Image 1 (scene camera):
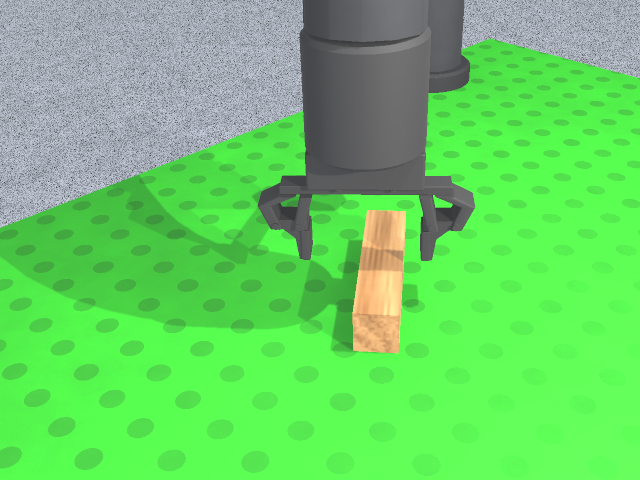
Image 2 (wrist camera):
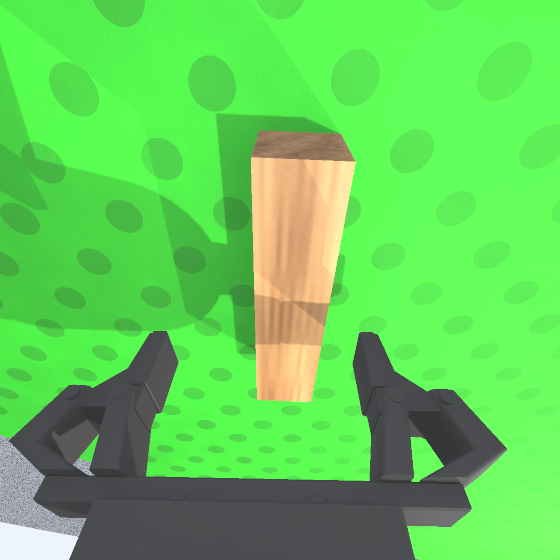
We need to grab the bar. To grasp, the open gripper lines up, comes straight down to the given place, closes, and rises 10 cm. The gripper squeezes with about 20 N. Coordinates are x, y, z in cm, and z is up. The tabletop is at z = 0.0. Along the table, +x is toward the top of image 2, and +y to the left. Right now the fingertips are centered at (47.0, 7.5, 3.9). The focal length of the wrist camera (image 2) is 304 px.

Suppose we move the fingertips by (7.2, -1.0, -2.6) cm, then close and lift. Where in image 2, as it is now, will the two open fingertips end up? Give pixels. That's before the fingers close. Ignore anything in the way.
(179, 135) and (409, 132)

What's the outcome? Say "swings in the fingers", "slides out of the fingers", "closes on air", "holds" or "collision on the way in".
holds

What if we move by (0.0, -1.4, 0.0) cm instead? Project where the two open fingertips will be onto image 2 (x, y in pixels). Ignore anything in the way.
(207, 347) and (390, 349)

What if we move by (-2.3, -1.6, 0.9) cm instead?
(216, 399) and (388, 401)

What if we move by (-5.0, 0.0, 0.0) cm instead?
(195, 410) and (339, 412)
